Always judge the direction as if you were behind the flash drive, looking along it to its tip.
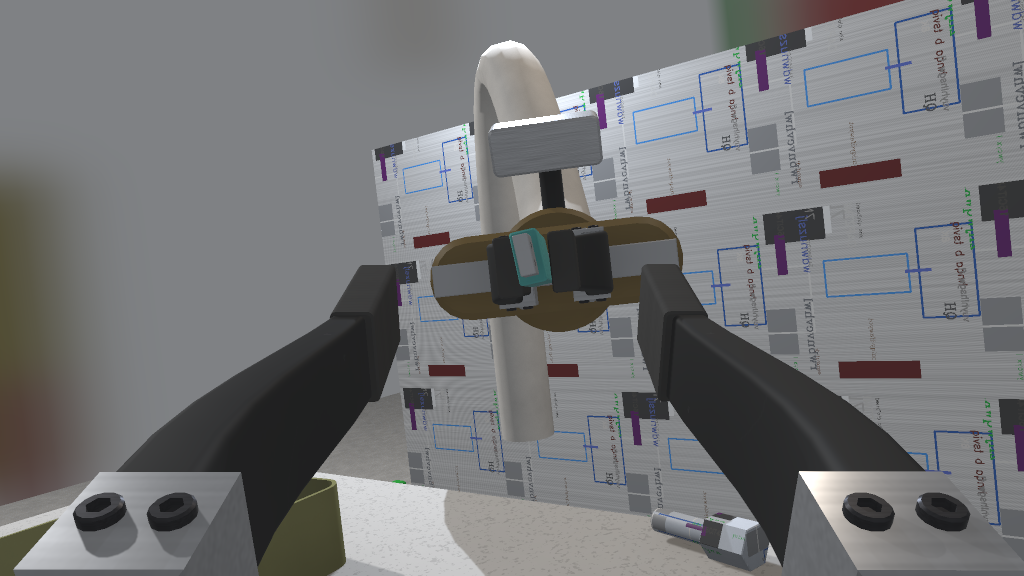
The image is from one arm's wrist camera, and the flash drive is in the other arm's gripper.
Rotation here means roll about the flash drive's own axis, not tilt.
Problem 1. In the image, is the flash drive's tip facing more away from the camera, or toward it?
Toward
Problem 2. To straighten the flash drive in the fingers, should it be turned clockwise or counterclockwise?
Counterclockwise
